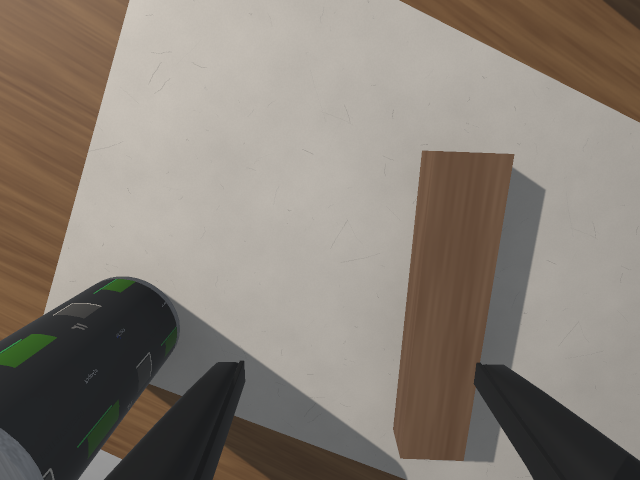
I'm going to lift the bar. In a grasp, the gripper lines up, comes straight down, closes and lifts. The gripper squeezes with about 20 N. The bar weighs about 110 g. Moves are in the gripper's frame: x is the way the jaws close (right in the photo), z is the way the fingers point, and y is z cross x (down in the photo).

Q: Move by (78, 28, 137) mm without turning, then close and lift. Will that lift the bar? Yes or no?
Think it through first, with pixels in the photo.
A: Open fingertips: (410, 283) and (504, 284)
Their height above the table: -8 mm
Way in: a finger hits the bar at (423, 309).
Answer: No

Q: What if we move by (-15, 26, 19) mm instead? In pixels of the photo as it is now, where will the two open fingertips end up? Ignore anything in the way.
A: (214, 405) and (396, 407)

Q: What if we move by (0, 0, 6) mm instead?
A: (249, 357) and (465, 359)

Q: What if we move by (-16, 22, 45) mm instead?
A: (230, 351) and (382, 352)

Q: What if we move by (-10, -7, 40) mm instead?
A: (239, 288) and (404, 289)

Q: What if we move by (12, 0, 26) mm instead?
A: (295, 325) and (478, 326)

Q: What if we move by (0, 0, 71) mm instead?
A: (277, 277) and (411, 278)

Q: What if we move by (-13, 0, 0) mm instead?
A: (195, 370) and (425, 372)

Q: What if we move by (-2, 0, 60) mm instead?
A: (270, 287) and (413, 288)
